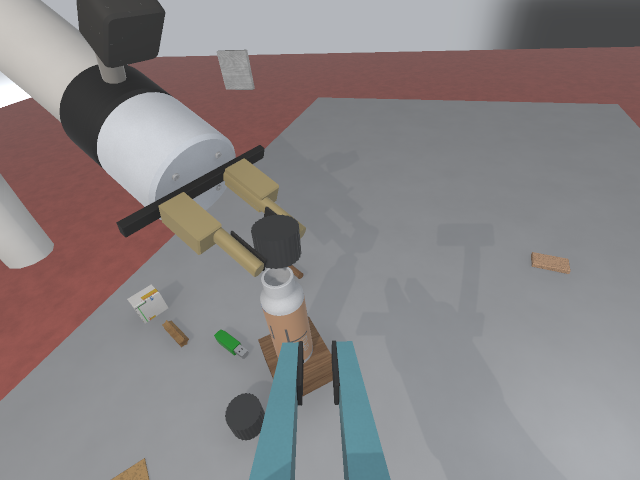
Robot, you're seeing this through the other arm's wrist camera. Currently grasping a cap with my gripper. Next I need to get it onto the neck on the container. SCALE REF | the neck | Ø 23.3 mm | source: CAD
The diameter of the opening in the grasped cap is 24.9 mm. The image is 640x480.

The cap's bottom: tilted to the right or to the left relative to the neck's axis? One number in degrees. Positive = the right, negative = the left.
-4

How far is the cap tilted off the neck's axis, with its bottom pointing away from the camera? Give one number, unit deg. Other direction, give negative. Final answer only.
-3

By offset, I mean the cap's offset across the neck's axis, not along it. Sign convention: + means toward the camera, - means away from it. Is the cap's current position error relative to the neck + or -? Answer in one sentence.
The error is +.

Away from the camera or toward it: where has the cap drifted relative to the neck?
Toward it

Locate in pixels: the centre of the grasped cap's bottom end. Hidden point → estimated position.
[278, 254]

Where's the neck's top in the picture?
[277, 275]

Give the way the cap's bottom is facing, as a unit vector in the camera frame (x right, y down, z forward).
[0.03, 0.80, 0.59]

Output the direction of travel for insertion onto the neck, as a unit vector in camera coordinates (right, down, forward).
[0.08, 0.76, 0.64]

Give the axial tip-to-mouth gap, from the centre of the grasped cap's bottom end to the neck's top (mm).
25.0 mm

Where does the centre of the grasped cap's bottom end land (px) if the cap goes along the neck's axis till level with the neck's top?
[284, 280]

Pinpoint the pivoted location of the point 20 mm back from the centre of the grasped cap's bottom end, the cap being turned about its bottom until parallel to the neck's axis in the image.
[273, 230]
